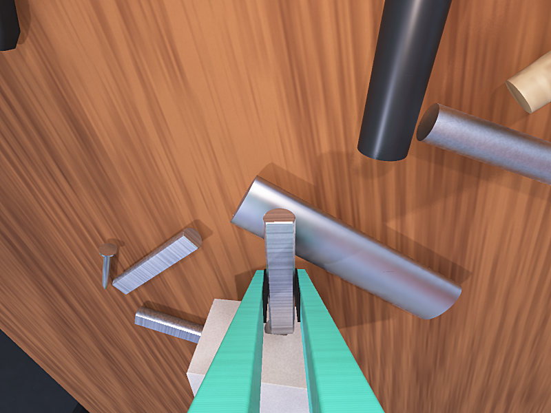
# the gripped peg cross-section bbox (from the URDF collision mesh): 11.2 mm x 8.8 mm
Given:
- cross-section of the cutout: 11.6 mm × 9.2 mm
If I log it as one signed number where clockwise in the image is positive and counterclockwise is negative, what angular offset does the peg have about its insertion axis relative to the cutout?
-9°
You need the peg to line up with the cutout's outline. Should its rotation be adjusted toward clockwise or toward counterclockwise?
It should be adjusted toward clockwise.
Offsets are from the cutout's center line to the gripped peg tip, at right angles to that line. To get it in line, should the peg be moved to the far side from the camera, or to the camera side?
To the far side from the camera, 2.2 mm.
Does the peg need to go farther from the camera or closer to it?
Farther from the camera, by 2.2 mm.
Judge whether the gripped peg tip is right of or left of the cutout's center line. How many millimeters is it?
Right, 2.4 mm
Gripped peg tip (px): [282, 328]
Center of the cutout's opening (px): [276, 327]
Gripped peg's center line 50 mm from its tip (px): [279, 245]
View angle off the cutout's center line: 35 degrees
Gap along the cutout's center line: 2.7 mm
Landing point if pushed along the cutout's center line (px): [282, 331]
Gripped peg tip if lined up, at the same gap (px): [276, 324]
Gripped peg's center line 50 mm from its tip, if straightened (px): [279, 245]
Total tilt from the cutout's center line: 0 degrees
